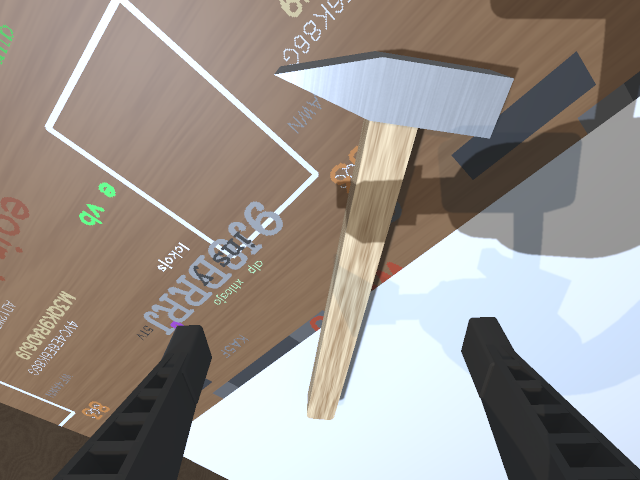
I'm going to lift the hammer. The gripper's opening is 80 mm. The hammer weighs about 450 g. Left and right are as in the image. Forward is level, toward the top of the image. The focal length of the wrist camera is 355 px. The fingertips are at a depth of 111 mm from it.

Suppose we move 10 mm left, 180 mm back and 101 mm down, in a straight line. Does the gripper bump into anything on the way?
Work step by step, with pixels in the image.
Path of the gripper's tip: (334, 338) to (314, 392)
Height above the table: 109 mm to 8 mm
Nothing is in the way.
Answer: No
